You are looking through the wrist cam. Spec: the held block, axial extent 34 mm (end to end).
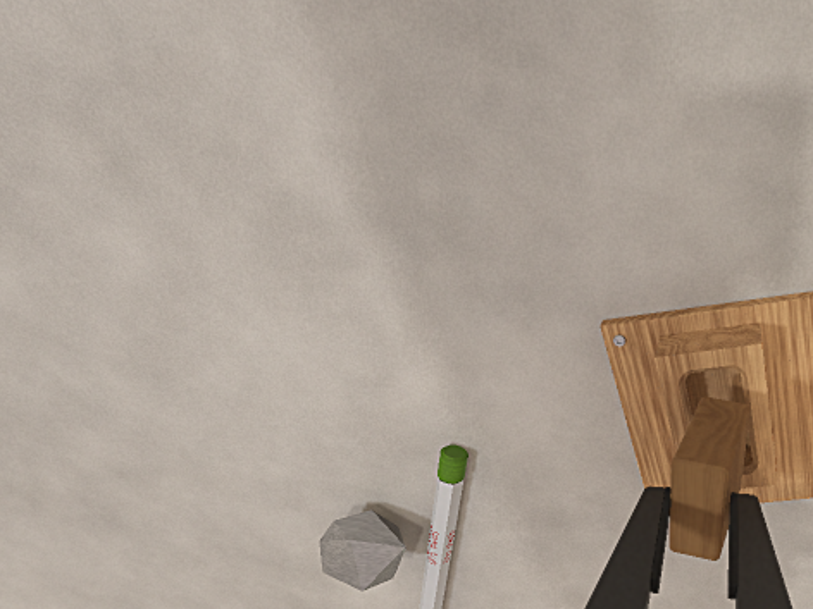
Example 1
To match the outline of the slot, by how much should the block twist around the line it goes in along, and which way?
Anticlockwise, 12.9°.
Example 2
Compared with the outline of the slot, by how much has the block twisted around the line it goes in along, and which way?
Clockwise, 12.9°.
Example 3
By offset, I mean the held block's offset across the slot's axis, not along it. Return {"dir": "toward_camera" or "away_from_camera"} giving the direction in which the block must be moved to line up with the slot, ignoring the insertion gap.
{"dir": "toward_camera"}
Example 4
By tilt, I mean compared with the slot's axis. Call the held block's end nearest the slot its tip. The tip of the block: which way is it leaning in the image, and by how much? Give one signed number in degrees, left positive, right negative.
-11.0°
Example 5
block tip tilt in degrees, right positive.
11.0
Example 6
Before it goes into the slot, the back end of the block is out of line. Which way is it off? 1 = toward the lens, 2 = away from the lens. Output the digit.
2
